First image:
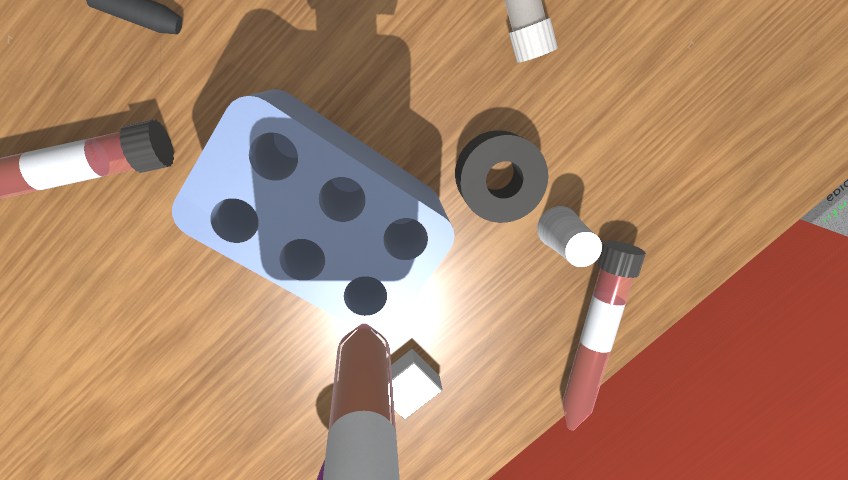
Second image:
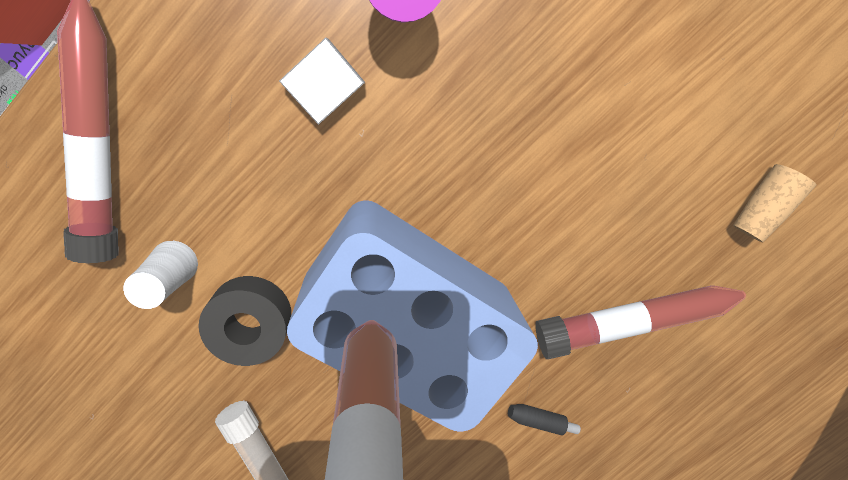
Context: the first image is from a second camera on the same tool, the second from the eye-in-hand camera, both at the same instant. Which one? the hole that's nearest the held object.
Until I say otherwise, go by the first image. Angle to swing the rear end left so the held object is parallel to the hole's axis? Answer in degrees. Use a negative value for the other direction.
1
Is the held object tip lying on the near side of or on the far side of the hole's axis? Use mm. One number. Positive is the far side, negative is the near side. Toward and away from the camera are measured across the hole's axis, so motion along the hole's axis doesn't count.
-4
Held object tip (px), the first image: (364, 328)
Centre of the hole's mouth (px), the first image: (365, 296)
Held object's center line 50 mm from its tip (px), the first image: (362, 421)
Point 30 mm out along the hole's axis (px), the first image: (364, 331)
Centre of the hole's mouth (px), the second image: (373, 274)
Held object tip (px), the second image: (371, 325)
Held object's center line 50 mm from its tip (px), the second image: (367, 415)
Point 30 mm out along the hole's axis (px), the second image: (372, 306)
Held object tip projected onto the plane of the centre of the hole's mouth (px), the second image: (372, 284)
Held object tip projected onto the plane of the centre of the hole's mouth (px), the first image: (365, 287)
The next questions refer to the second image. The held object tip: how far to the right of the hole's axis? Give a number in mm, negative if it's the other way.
0
